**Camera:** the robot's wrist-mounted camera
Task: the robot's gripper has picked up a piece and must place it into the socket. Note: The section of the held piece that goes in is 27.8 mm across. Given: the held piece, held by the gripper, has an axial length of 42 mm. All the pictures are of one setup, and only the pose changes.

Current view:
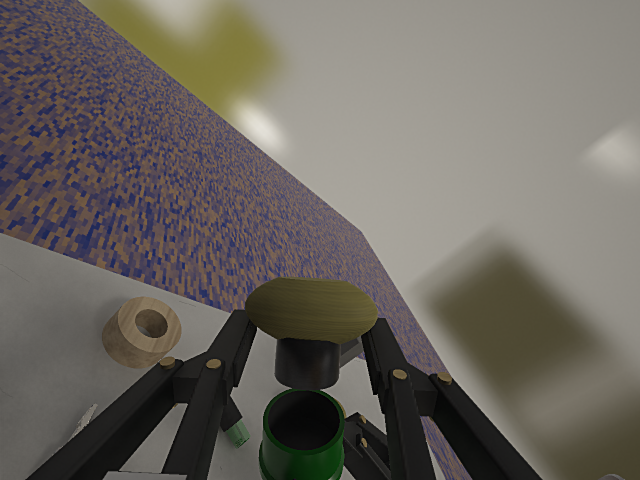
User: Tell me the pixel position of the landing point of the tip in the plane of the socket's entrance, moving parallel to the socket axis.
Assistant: (304, 405)

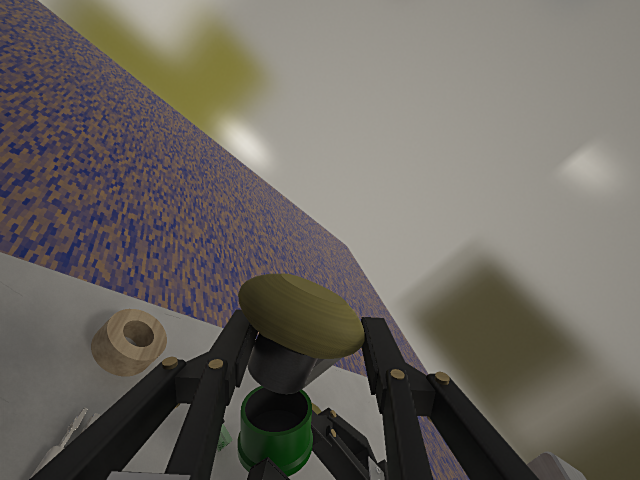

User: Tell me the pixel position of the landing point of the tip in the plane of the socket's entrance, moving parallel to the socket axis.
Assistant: (274, 421)

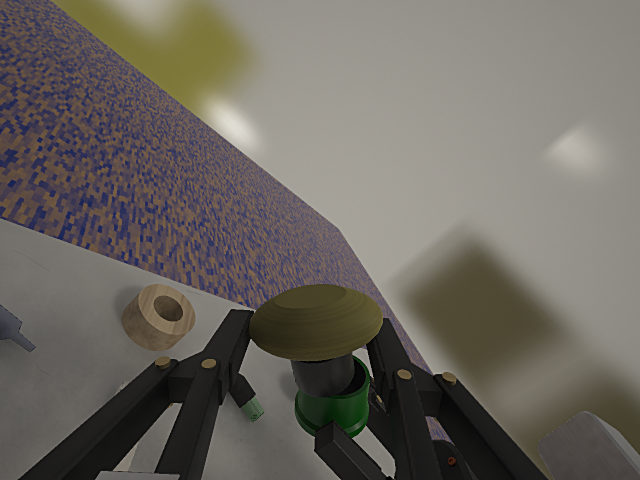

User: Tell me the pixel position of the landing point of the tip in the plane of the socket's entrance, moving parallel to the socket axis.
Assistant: (324, 383)

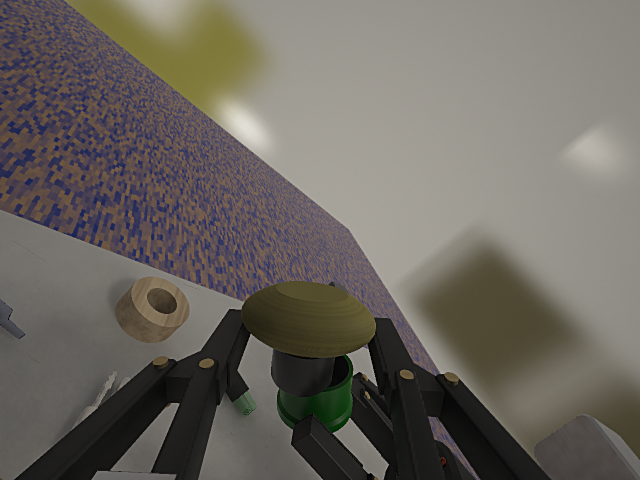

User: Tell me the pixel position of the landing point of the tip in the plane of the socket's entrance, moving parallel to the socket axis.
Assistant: (301, 376)

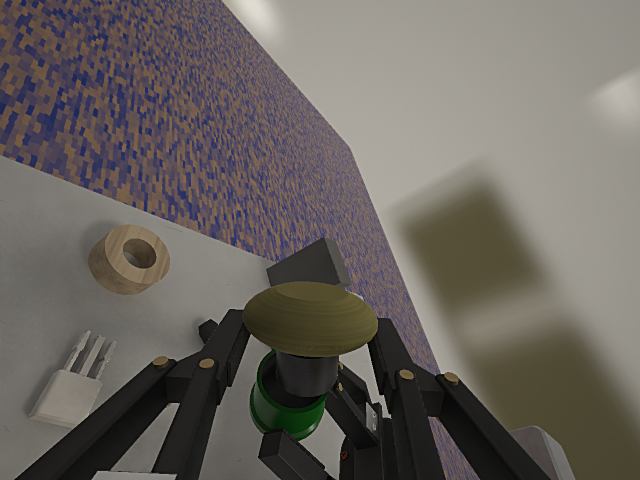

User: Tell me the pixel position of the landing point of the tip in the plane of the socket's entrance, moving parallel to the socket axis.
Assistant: (304, 382)

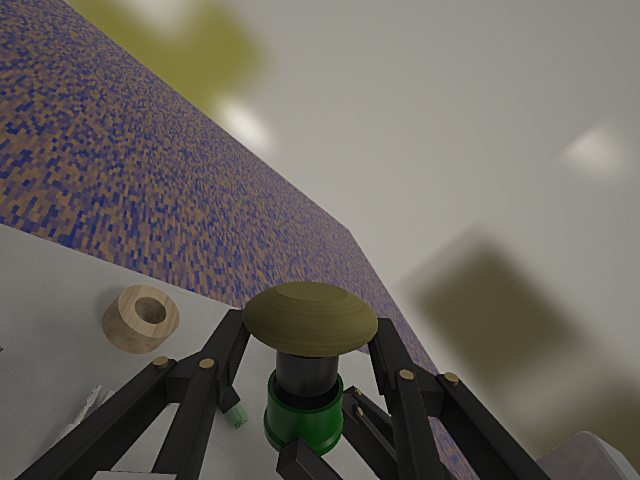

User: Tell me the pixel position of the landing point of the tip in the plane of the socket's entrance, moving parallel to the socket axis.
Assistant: (305, 383)

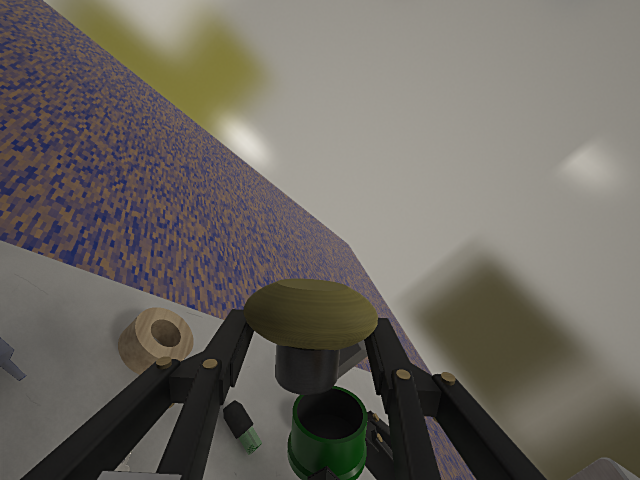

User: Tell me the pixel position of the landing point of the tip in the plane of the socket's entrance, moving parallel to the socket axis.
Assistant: (304, 412)

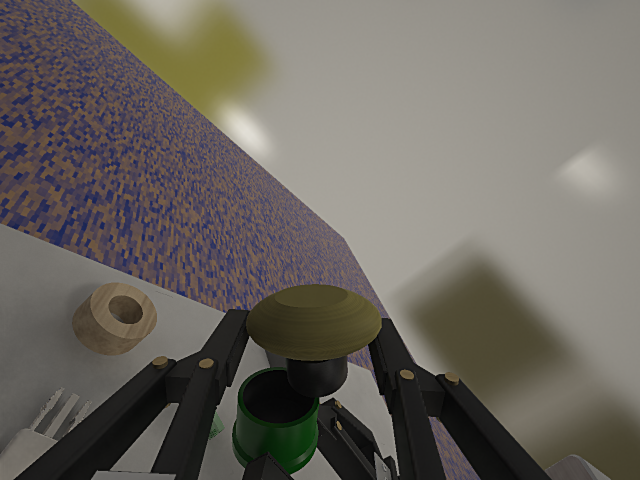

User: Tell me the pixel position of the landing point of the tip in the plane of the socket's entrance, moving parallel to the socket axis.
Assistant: (317, 378)
